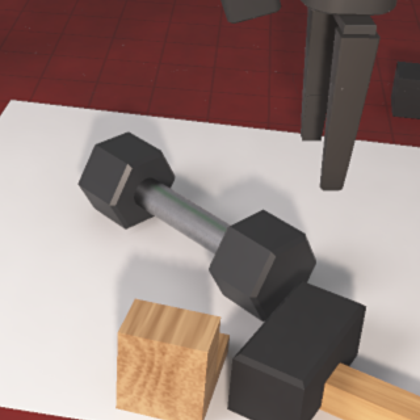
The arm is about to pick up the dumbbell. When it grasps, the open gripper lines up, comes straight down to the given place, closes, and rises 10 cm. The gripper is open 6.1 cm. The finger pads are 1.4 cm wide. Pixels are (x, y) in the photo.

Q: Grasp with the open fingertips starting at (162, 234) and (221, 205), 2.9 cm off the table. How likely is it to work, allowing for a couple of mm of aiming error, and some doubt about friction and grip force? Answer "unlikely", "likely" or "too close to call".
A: too close to call
